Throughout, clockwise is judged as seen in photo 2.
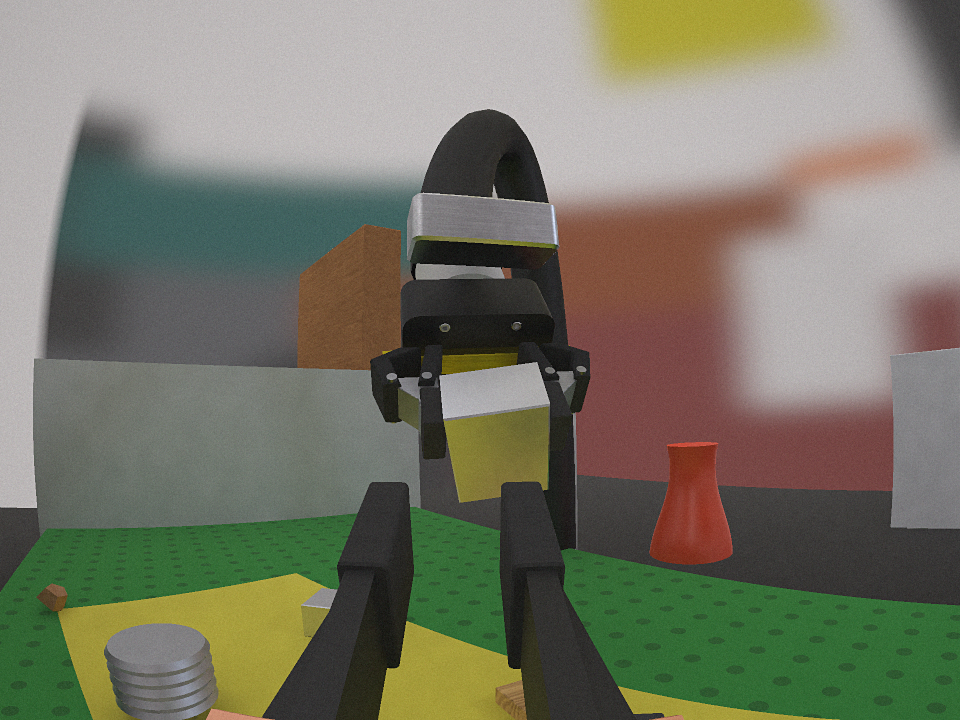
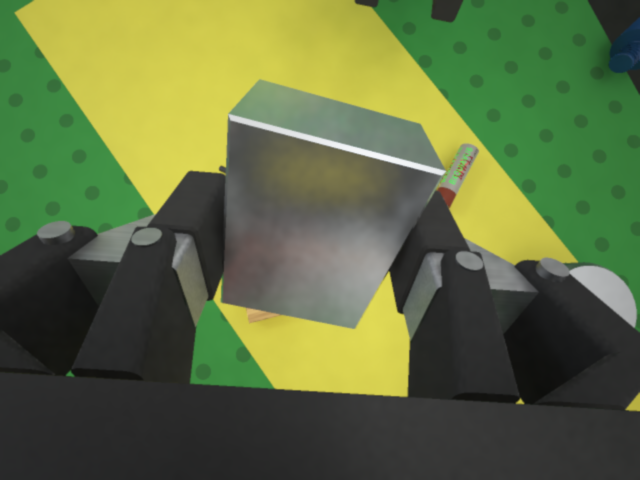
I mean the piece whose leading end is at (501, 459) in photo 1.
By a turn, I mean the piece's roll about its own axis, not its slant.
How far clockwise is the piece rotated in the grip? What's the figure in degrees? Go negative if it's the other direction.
9

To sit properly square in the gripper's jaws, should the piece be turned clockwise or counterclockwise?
counterclockwise

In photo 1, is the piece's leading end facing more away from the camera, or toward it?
toward
